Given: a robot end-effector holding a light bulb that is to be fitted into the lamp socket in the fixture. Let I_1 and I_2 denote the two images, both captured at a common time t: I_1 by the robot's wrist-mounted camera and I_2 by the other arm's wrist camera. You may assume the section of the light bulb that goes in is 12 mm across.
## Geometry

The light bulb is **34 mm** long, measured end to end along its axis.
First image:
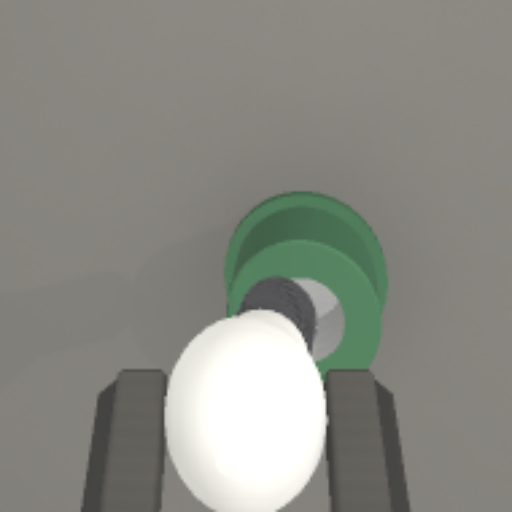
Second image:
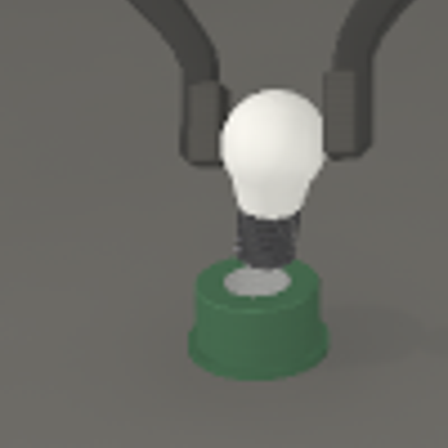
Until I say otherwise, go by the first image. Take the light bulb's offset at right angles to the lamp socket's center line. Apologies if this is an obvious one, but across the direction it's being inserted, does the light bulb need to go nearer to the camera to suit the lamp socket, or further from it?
further

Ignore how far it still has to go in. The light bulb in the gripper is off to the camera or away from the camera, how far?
To the camera, 5 mm.

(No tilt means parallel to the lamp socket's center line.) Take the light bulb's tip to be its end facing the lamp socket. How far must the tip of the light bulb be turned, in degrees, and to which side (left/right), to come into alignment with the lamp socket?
6.5 degrees, left

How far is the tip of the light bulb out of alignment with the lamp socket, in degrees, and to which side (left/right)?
6.5 degrees, right

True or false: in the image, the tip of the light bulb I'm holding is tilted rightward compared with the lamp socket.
True

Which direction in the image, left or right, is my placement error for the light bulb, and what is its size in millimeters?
Left, 4 mm

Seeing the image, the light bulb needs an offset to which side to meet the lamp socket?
The right

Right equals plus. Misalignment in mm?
-4 mm

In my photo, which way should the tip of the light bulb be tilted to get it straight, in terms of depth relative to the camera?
Toward the camera
